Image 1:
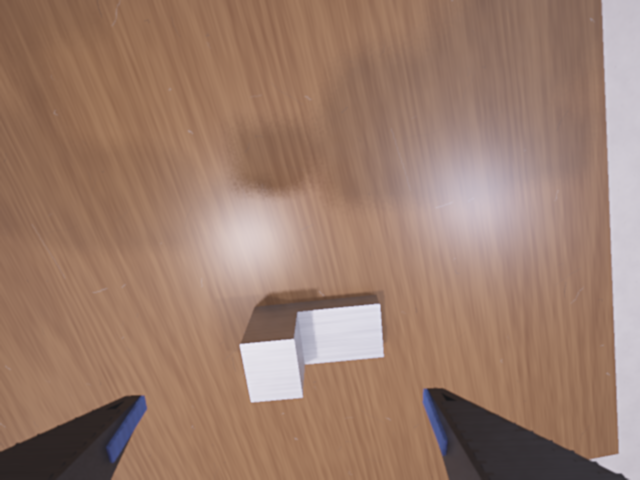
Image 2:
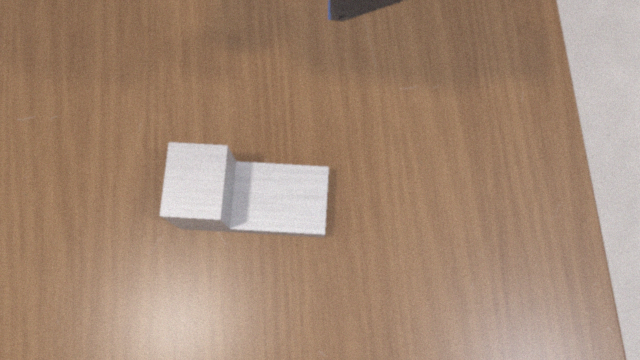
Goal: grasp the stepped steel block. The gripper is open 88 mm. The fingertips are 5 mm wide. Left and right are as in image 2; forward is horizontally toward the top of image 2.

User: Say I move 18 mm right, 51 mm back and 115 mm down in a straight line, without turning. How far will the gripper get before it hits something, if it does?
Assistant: About 101 mm
